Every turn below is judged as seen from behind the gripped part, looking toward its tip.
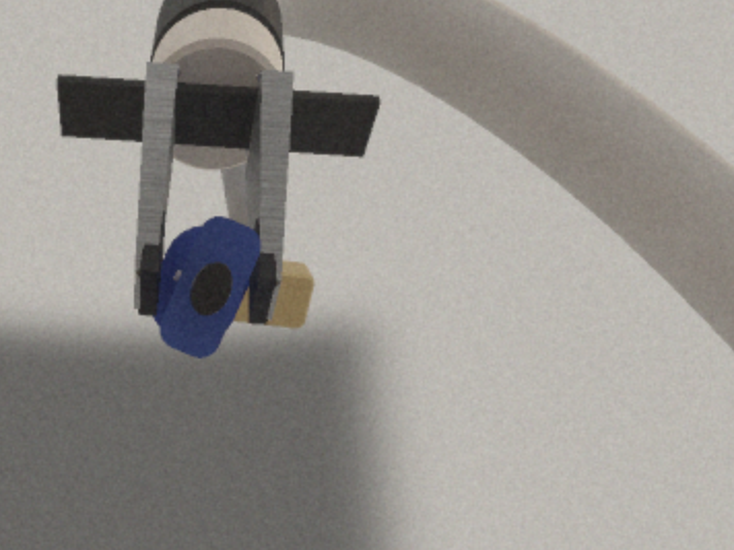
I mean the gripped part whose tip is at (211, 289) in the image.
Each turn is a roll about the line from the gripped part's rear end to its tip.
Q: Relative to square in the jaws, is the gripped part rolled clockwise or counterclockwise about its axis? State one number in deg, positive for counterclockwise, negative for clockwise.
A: 18
